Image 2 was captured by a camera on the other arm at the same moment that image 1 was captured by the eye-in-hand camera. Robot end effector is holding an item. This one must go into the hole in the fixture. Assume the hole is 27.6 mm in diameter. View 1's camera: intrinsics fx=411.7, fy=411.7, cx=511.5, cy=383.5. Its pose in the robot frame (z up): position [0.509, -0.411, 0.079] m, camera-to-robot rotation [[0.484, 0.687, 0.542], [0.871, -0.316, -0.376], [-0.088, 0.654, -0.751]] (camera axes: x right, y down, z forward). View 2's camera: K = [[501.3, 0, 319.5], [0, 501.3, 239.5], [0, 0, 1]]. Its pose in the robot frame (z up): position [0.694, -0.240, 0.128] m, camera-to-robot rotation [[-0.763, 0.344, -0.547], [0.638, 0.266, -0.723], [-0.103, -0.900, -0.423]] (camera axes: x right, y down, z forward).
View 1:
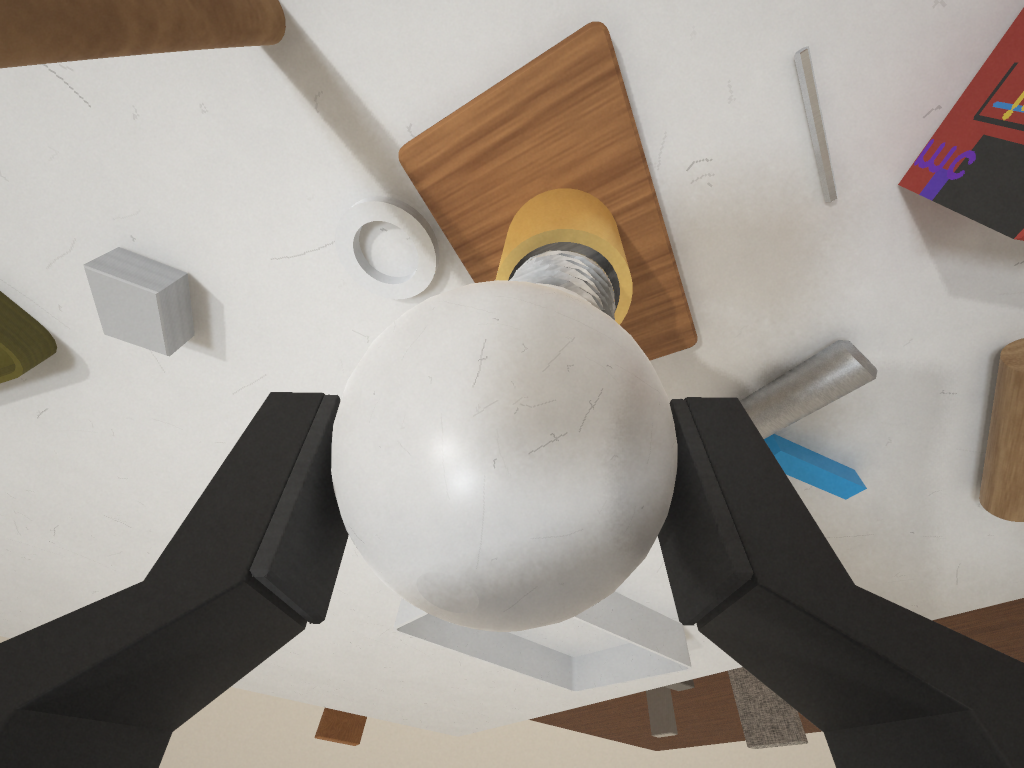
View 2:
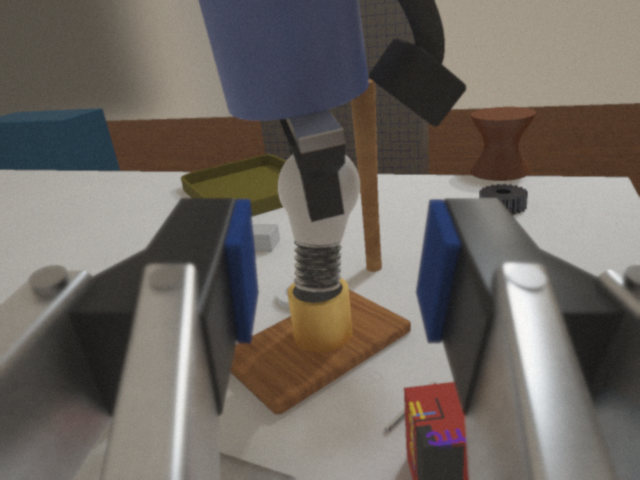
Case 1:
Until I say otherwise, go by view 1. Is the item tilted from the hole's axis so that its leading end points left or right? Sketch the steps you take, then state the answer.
Leading end at [561, 302]
50 mm back along its center line: [511, 429]
If it were straight, that would be at [561, 473]
The difference has a component of 48.4 px left
At about 6.98 px/mm, that's 48.4 / 6.98 = 6.9 mm
Its rear end leans asin(6.9 / 50) = 8° that way, so its leading end points right
So: Right
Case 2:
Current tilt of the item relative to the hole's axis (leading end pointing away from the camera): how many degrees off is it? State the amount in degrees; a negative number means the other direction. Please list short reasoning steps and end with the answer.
Leading end at [561, 302]
50 mm back along its center line: [511, 429]
If it were straight, that would be at [561, 473]
The difference has a component of 36.9 px closer to the camera
At about 4.54 px/mm, that's 36.9 / 4.54 = 8.1 mm
Its rear end leans asin(8.1 / 50) = 9° that way, so its leading end points farther from the camera
So: 9
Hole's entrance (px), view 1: [561, 297]
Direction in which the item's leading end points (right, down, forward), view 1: [0.24, -0.52, 0.82]
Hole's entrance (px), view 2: [317, 289]
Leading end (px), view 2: [317, 284]
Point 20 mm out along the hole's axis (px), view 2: [313, 256]
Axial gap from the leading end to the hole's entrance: 2.7 mm
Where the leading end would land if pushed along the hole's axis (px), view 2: [317, 288]
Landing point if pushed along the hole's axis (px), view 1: [561, 296]
